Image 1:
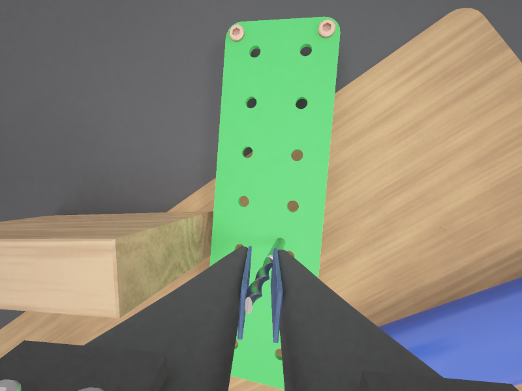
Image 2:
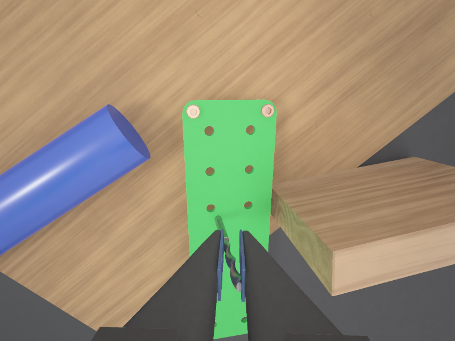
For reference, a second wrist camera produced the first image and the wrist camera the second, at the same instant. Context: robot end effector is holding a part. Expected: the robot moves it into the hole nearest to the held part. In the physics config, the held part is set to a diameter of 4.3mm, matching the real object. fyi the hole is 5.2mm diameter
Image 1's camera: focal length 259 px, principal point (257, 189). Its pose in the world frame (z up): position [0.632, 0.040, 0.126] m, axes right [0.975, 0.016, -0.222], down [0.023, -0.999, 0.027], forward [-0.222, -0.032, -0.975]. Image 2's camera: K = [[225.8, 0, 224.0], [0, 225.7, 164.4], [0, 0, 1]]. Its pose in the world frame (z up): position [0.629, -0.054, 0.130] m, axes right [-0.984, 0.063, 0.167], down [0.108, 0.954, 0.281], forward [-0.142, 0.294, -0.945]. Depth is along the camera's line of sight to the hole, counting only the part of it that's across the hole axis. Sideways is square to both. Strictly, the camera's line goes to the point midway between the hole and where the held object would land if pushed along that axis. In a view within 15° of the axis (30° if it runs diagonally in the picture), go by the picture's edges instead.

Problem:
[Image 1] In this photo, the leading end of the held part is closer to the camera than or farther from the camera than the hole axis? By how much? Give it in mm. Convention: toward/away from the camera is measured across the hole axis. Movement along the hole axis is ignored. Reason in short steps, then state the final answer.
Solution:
Image 1: leading end at (280, 242), hole at (288, 256)
Image 2: leading end at (217, 218), hole at (210, 208)
Let g be the gap along the axis, d the offset away from image 1's camera, and s the offset to the right in image 1
s ≈ -5.7 mm
In image 1 it looks -4.4 mm out along the axis: 0.3 g + 0.95 d + 0.08 s = -4.4
In image 2 it looks 6.6 mm out along the axis: 0.47 g - 0.76 d - 0.45 s = 6.6
Solving: g = 1.2 mm, d = -4.5 mm
=> Closer, 4.5 mm

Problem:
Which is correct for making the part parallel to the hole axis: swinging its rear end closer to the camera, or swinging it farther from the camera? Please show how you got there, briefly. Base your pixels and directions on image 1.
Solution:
If it were straight, the part would be seen about 15° from end-on
It's seen about 18° from end-on
Its rear end leans 18 - 15 = 3° farther from the camera, so its leading end points closer to the camera
=> Closer
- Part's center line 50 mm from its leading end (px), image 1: (251, 298)
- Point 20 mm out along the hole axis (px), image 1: (282, 272)
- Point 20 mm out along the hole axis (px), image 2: (215, 227)
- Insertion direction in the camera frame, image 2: [-0.17, -0.28, 0.95]
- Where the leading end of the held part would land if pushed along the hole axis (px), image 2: (217, 217)
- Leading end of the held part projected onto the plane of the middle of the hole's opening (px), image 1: (281, 241)

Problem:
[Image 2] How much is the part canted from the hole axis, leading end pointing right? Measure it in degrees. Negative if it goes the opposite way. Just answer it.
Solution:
-1

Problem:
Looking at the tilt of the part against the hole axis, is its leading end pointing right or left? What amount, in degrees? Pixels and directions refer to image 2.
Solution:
Left, 1 deg
